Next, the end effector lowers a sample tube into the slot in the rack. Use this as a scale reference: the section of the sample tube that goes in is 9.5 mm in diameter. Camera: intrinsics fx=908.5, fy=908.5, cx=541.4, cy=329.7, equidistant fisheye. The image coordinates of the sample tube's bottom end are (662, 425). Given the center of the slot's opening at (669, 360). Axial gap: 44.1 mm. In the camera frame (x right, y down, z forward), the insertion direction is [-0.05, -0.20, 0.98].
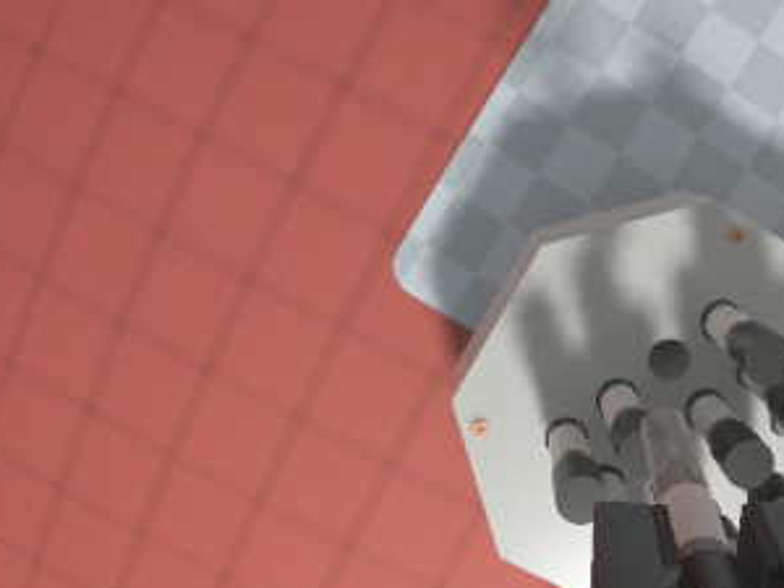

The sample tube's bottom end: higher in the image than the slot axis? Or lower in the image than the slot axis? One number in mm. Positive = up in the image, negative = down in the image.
-3

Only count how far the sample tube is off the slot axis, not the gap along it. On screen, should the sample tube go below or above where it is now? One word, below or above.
above

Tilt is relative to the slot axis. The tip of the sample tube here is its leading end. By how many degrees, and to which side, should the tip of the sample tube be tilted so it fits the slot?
4° to the left

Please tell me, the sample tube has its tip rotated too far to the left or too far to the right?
Too far to the right.

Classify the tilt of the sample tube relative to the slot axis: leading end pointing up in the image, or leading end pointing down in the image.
up

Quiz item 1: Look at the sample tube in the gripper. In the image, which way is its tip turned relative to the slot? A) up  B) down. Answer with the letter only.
A
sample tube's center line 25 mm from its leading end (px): (677, 475)
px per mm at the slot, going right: 3.8
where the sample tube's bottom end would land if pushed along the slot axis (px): (631, 373)
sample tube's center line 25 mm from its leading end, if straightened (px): (687, 466)
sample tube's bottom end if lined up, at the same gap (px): (709, 409)
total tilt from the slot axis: 6 deg
